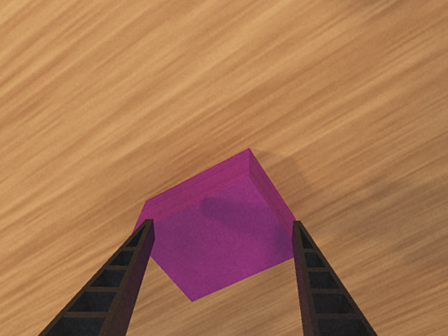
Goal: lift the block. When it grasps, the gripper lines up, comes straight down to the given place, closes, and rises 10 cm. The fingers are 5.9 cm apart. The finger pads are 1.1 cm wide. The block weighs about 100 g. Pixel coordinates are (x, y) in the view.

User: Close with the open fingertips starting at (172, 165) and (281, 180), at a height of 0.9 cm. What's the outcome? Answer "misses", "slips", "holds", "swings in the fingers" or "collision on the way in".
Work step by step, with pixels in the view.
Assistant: Way in: clear.
The fingers overlap it by 2.0 cm from their tips.
They meet a corner or a slope.
That's too steep for friction to hold.
Answer: slips
